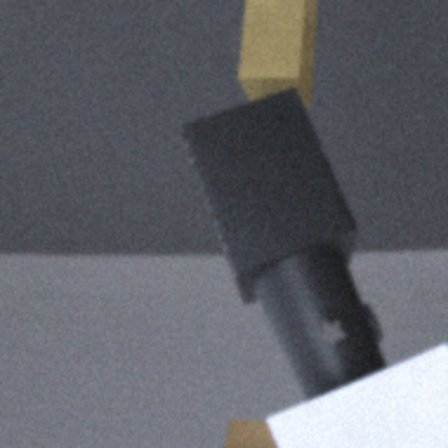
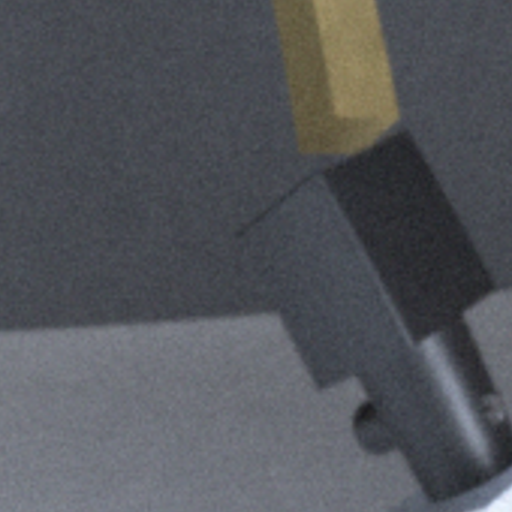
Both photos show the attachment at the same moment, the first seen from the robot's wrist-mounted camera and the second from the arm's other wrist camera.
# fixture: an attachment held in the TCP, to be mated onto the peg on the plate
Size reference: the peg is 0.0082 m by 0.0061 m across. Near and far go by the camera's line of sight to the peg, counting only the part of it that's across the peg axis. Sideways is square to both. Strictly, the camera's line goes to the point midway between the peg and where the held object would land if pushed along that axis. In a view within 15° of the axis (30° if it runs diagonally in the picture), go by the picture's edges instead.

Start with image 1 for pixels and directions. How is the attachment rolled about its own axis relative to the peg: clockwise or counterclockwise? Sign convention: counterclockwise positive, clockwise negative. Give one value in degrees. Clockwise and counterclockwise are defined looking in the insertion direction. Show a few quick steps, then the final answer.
Across its leading end, its midline runs from (187, 151) to (296, 112)
Matched to the peg, that would run from (189, 154) to (295, 109)
So it's rolled about 9° clockwise
=> -9

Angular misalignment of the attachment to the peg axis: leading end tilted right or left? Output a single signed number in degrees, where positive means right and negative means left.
-24

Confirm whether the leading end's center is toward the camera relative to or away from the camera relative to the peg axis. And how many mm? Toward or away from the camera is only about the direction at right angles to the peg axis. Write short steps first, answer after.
Image 1: leading end at (241, 131), peg at (275, 93)
Image 2: leading end at (319, 181), peg at (348, 135)
Let g be the gap along the axis, d the offset away from image 1's camera, and s the offset to the right in image 1
s ≈ -3.2 mm
In image 1 it looks 4.1 mm out along the axis: 0.93 g + 0.38 d + 0.01 s = 4.1
In image 2 it looks -3.2 mm across the axis (right is positive): -0.65 d + 0.76 s = -3.2
Solving: g = 4.0 mm, d = 1.2 mm
=> Away, 1.2 mm
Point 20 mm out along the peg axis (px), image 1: (264, 287)
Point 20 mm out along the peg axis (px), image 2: (381, 365)
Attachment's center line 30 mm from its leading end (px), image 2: (482, 492)
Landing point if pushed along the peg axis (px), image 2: (312, 137)
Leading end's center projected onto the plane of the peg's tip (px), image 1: (245, 95)
